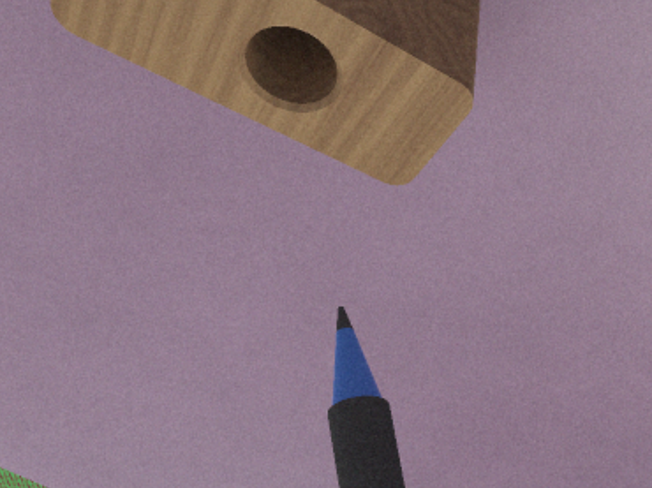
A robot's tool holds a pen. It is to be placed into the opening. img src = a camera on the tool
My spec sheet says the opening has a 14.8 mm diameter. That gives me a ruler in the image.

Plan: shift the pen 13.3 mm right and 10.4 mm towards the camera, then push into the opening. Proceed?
Not yet. That move goes the wrong way. Tilt the pen's tail end 15 degrees left, pivoting on its leading end. Shift the pen 13.3 mm left and 10.4 mm towards the camera. Then push it straight in.
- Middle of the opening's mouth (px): (290, 71)
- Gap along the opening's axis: 35.3 mm
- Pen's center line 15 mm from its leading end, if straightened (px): (330, 389)
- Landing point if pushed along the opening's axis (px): (362, 138)
